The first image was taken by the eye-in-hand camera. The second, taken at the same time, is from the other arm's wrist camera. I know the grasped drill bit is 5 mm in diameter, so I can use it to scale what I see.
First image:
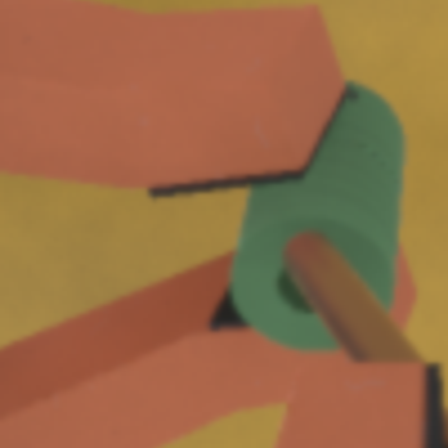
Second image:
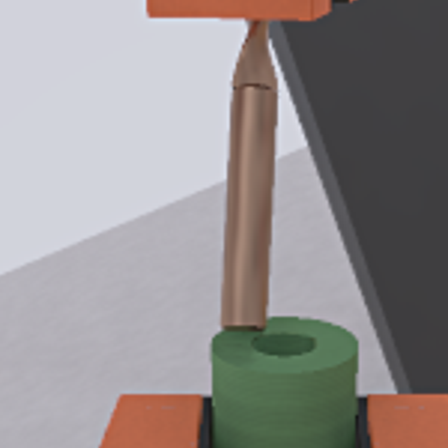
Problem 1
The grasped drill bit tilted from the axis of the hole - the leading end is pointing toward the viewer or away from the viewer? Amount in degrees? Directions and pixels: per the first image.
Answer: away, 8.5°

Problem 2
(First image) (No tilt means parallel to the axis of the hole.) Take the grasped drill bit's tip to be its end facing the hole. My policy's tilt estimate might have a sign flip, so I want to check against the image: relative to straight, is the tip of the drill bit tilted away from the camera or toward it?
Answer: The tip is tilted away from the camera.

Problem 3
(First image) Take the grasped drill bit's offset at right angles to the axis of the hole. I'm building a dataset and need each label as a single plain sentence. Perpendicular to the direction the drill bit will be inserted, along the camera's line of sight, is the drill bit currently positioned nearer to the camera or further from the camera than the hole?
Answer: It is positioned nearer to the camera.

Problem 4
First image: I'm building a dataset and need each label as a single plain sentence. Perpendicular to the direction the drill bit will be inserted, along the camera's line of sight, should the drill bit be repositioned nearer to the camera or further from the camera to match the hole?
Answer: It should be repositioned further from the camera.

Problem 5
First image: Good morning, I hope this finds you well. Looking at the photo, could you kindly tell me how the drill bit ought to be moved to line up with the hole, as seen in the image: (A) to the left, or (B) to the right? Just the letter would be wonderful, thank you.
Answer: B

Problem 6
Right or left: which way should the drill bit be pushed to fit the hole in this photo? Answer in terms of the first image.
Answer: It should be pushed to the right.
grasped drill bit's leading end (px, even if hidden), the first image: (306, 252)
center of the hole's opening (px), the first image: (312, 286)
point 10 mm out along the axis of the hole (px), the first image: (303, 349)
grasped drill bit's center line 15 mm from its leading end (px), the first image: (365, 331)
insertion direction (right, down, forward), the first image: [-0.01, -0.59, 0.81]
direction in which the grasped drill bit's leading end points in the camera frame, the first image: [-0.43, -0.49, 0.76]
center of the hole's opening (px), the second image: (284, 343)
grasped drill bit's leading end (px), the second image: (243, 331)
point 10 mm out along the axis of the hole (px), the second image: (284, 251)
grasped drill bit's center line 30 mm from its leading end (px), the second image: (257, 44)
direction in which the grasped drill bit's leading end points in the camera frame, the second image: [-0.05, 1.00, 0.02]
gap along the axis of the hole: 1.0 mm
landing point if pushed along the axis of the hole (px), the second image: (243, 340)
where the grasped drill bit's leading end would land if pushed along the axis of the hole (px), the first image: (307, 246)
